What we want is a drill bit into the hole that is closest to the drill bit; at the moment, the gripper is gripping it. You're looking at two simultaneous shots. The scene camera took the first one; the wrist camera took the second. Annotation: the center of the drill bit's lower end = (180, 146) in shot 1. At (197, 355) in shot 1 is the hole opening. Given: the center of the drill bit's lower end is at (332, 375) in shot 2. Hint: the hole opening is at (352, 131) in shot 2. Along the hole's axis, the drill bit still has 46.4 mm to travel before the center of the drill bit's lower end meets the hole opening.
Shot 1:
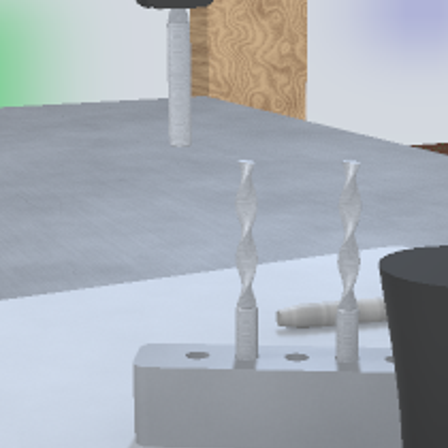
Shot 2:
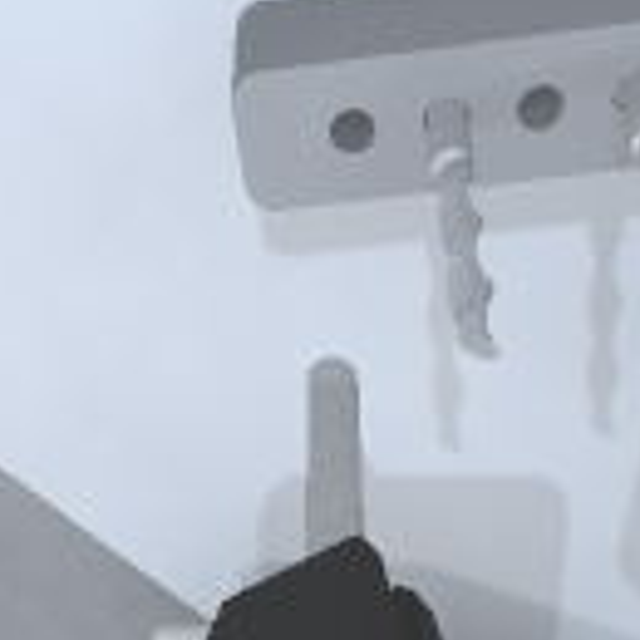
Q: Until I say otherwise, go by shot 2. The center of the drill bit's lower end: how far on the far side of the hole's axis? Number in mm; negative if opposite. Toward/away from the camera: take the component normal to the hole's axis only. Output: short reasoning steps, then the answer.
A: Shot 2: leading end at (332, 375), hole at (352, 131)
Shot 1: leading end at (180, 146), hole at (197, 355)
Let g be the gap along the axis, d the offset away from shot 2's camera, and s the offset to the right in shot 2
s ≈ -3.1 mm
In shot 2 it looks 20.9 mm out along the axis: 0.46 g + 0.89 d + 0.02 s = 20.9
In shot 1 it looks 44.4 mm out along the axis: 0.95 g - 0.31 d - 0.06 s = 44.4
Solving: g = 46.4 mm, d = -0.4 mm
Final answer: -0.4

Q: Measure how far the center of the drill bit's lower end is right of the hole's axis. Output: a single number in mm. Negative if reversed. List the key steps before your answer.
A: Leading end at (332, 375), hole at (352, 131)
Gap along the axis ≈ 46.4 mm
Pushed straight in, it lands at (326, 128)
Its miss has a component of 26.4 px left
Scale that way ≈ 8.51 px/mm
Offset = 26.4 / 8.51 = 3.1 mm
Final answer: -3.1

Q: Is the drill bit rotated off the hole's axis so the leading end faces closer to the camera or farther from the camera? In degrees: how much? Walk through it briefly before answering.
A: If it were straight, the drill bit would be seen about 37° from end-on
It's seen about 36° from end-on
Its rear end leans 37 - 36 = 1° closer to the camera, so its leading end points farther from the camera
Final answer: Farther, 1°
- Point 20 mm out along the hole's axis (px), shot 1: (196, 267)
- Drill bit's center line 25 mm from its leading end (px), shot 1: (178, 25)
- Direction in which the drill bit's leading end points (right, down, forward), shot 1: [0.01, 0.97, 0.25]
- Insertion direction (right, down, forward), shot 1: [0.02, 0.96, 0.27]
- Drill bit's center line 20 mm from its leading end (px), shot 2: (335, 520)
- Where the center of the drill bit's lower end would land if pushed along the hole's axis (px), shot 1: (184, 353)

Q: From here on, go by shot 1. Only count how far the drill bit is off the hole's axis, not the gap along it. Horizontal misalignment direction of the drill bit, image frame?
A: left

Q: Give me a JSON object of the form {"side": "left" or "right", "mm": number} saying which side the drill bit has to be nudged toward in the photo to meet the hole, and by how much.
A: {"side": "right", "mm": 2.9}
